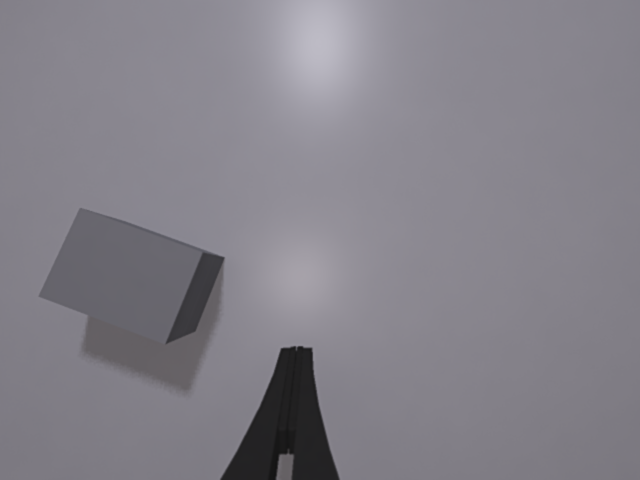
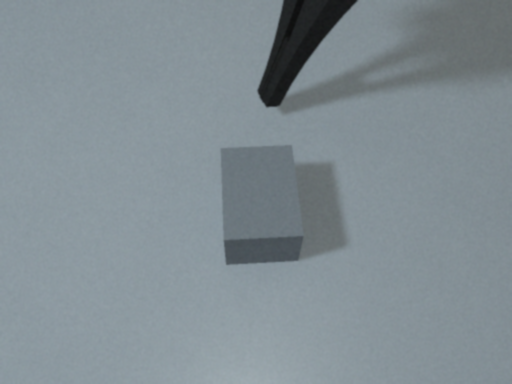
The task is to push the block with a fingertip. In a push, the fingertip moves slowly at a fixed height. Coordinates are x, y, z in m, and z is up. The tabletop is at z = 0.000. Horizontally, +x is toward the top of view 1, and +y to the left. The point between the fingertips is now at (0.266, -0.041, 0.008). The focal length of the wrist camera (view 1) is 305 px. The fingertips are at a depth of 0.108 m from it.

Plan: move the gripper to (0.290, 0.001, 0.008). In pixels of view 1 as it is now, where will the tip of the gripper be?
(182, 287)

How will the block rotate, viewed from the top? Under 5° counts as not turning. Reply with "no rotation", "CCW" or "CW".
no rotation

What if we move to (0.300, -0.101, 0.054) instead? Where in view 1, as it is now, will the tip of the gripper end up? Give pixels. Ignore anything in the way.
(561, 248)
